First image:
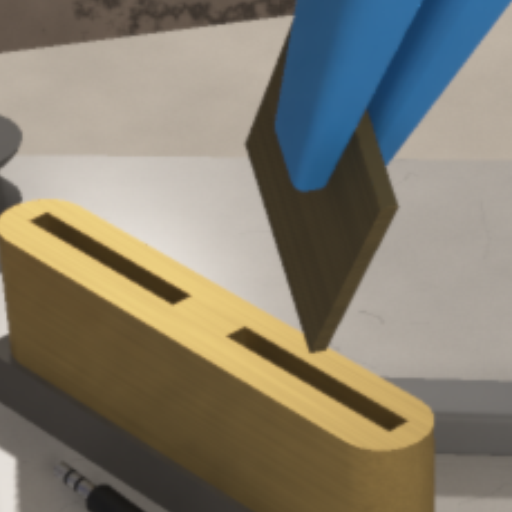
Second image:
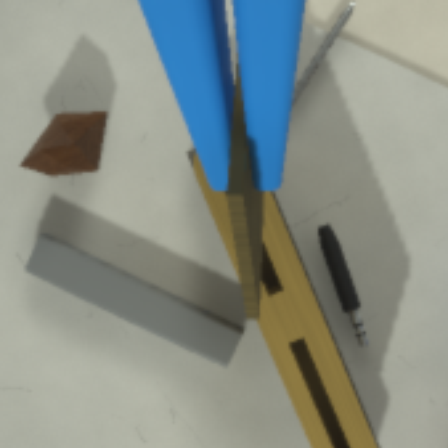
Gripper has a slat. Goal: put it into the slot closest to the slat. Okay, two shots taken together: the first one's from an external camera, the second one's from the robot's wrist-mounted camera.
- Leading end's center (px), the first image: [284, 246]
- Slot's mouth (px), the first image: [315, 377]
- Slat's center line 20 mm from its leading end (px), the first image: [307, 194]
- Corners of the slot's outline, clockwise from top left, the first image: [225, 336], [244, 326], [408, 420], [389, 432]
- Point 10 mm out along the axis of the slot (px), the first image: [313, 333]
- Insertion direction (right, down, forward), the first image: [0.01, 0.79, 0.61]
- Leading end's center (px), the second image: [256, 246]
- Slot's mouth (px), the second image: [246, 223]
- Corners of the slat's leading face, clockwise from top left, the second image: [253, 179], [264, 179], [259, 319], [247, 319]
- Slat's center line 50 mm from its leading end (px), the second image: [242, 126]
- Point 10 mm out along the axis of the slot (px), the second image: [246, 224]
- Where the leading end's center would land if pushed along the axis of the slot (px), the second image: [257, 242]
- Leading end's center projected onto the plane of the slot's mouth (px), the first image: [290, 365]
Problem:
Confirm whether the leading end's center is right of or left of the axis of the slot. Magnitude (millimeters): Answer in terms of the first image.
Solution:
Left, 4.6 mm
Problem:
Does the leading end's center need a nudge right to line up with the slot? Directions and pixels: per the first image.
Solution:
Yes
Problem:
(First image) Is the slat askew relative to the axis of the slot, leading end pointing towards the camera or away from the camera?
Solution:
Away
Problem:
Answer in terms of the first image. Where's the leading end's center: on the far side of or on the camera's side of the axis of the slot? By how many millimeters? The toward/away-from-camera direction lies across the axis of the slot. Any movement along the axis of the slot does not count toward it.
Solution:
Far side, 4.3 mm
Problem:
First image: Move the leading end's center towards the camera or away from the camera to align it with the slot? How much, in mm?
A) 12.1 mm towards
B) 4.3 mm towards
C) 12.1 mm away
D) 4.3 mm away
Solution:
B
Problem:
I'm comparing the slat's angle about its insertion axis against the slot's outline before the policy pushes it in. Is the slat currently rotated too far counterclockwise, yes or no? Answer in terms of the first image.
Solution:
No.
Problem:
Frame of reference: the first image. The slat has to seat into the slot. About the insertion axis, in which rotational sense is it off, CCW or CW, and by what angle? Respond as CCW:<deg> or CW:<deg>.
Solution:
CW:24
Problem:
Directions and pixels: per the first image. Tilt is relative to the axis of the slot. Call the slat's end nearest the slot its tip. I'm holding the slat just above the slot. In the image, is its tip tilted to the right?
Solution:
No
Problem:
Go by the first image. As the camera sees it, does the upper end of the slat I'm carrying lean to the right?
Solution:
Yes
